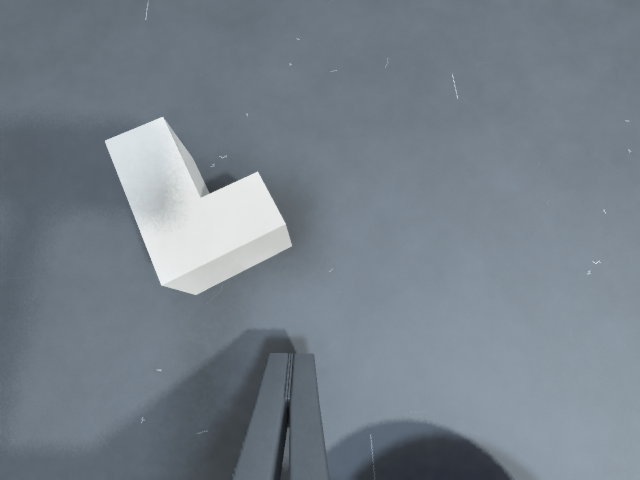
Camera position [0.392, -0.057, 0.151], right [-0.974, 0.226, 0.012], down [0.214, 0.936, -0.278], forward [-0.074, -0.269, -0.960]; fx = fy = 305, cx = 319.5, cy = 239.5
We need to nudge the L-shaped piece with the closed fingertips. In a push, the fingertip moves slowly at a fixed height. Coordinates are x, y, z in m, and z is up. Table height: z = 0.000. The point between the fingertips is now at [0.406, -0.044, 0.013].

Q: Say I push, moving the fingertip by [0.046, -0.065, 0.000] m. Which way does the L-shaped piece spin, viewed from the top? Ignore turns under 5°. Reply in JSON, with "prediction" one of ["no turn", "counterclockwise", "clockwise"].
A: {"prediction": "clockwise"}

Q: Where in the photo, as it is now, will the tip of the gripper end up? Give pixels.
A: [166, 246]

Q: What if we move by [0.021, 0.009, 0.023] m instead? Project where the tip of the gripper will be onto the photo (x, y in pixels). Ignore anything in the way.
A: [229, 420]

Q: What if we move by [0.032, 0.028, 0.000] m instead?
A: [225, 464]
